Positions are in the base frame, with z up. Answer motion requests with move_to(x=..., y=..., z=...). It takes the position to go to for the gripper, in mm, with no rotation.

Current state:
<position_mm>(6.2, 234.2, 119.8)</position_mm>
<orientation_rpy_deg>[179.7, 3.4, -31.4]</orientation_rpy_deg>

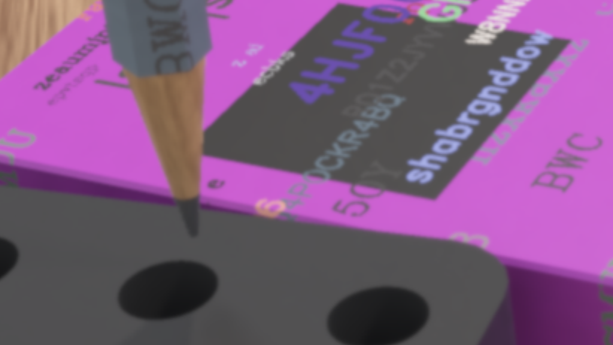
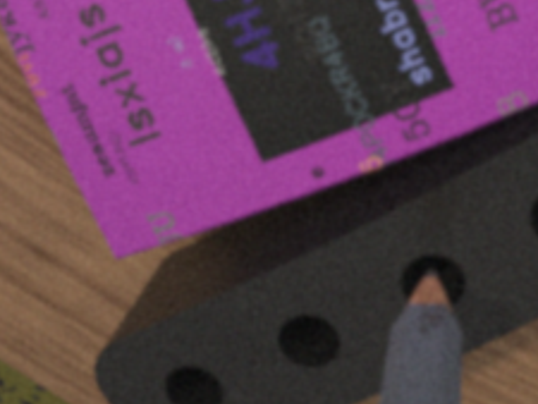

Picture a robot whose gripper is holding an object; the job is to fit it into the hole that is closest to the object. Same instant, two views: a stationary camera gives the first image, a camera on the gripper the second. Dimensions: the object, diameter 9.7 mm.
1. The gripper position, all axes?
(6.2, 234.2, 119.8)
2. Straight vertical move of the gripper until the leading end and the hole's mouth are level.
move_to(x=6.2, y=234.2, z=115.1)
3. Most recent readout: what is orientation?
[179.7, 3.4, -31.4]
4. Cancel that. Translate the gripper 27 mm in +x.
move_to(x=33.2, y=234.2, z=119.8)
